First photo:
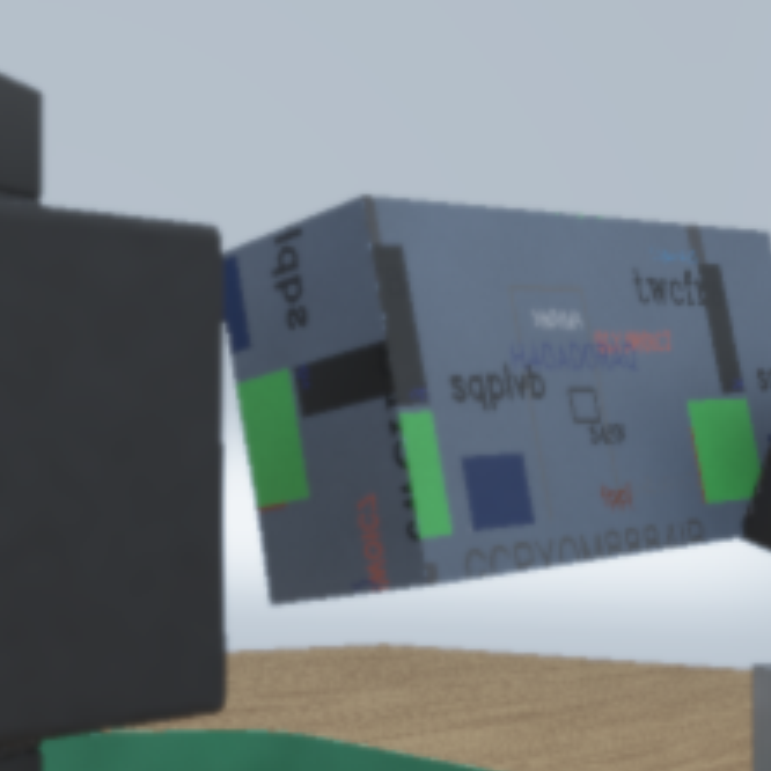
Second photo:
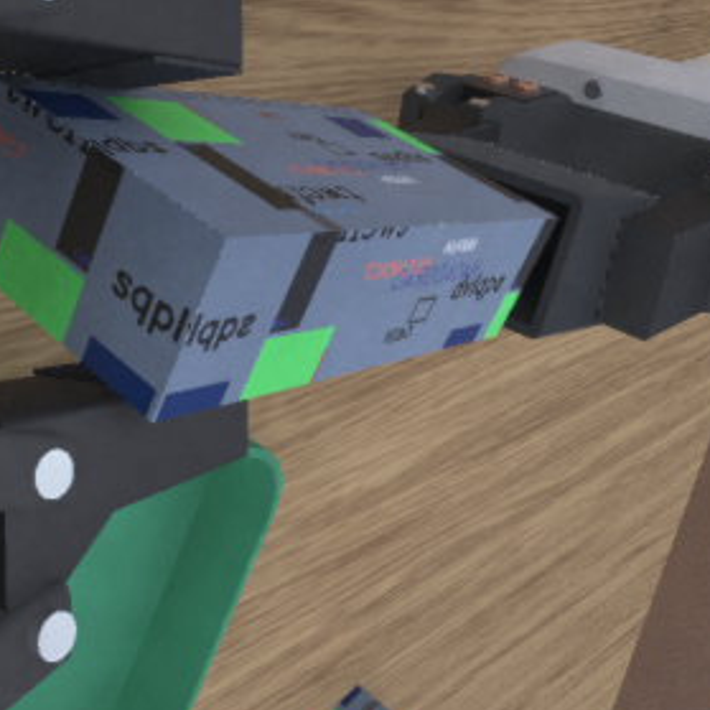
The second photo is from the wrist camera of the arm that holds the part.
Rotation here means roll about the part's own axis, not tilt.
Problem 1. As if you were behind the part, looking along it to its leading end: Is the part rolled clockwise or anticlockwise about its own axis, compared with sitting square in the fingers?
clockwise
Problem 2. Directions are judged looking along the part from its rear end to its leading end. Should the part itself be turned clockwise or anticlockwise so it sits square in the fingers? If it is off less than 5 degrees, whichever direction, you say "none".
anticlockwise
